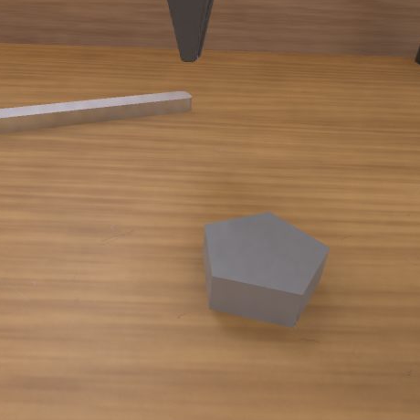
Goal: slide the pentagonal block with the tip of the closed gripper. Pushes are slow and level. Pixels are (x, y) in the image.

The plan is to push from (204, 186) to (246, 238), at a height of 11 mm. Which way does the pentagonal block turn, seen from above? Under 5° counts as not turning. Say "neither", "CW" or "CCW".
neither

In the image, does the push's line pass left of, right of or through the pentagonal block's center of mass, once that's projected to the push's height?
Through it

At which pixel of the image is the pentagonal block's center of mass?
(260, 264)

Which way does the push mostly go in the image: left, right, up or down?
down
